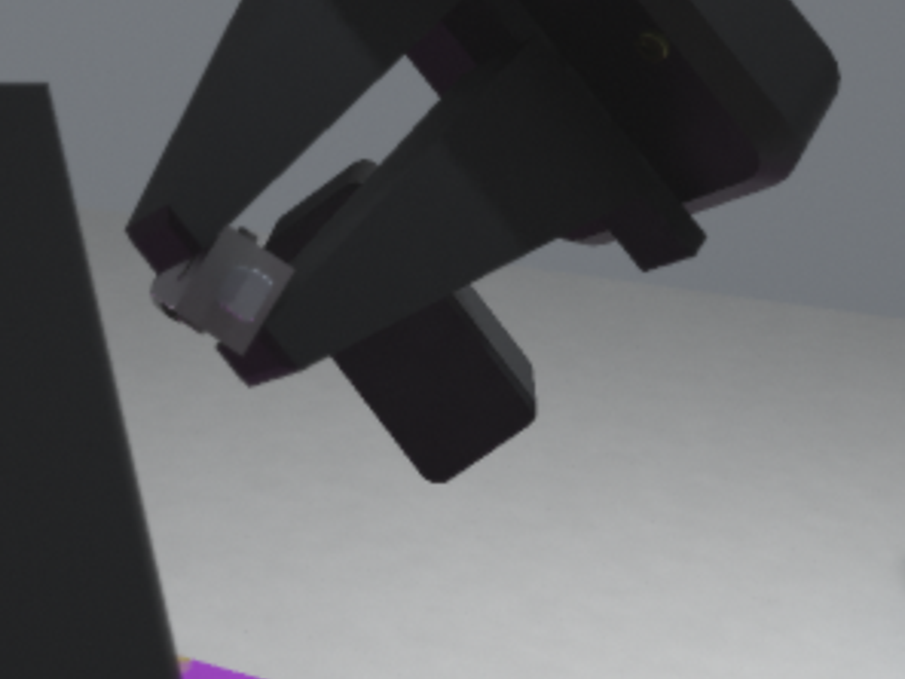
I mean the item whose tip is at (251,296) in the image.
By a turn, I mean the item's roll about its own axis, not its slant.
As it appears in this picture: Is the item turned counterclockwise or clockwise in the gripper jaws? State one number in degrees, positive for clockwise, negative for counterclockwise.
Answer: -17

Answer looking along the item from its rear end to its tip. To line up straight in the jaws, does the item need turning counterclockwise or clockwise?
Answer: Counterclockwise

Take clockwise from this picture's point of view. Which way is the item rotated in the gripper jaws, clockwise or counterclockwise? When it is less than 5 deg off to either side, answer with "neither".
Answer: Counterclockwise

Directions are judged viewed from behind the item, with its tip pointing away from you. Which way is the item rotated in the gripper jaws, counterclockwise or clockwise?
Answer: Clockwise
